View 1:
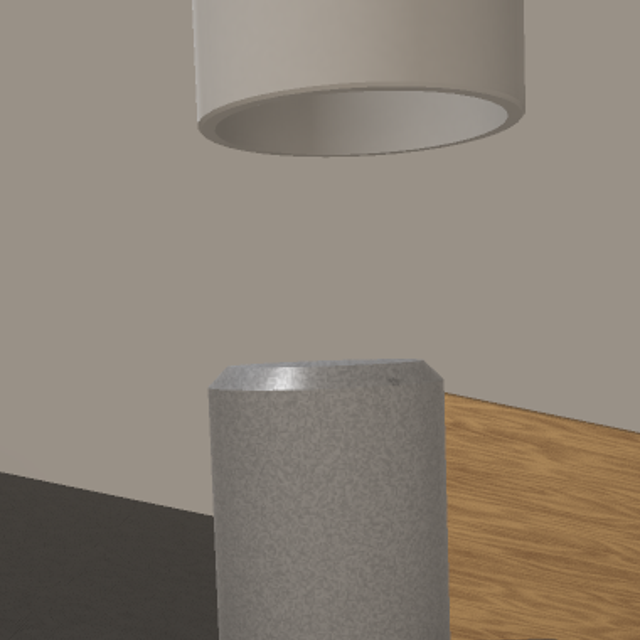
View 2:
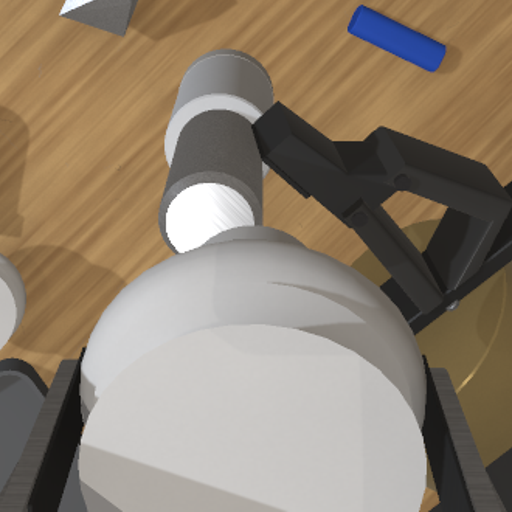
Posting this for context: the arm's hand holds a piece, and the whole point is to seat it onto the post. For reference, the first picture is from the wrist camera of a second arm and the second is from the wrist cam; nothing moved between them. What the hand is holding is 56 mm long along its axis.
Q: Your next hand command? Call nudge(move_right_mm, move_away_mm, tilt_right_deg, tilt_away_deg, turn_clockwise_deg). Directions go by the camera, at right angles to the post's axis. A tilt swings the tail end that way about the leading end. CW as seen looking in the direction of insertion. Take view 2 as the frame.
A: nudge(-10.3, -4.1, 0, 0, 0)
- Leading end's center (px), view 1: (360, 127)
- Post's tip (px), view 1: (324, 363)
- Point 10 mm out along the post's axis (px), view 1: (321, 265)
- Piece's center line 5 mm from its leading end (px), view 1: (358, 70)
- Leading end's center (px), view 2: (253, 288)
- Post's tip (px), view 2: (210, 223)
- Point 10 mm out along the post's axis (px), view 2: (207, 243)
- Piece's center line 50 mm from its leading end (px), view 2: (252, 449)
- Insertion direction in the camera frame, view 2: [0.03, -0.33, 0.94]
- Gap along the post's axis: 21.4 mm
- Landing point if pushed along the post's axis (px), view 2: (253, 243)
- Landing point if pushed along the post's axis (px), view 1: (367, 364)
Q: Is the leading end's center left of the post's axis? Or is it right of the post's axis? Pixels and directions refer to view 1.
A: Right
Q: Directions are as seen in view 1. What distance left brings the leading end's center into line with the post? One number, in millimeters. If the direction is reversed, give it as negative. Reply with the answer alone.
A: 4.1
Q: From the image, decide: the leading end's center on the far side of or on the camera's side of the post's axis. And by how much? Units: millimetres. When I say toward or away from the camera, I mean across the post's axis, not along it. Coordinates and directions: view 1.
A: Camera's side, 10.3 mm
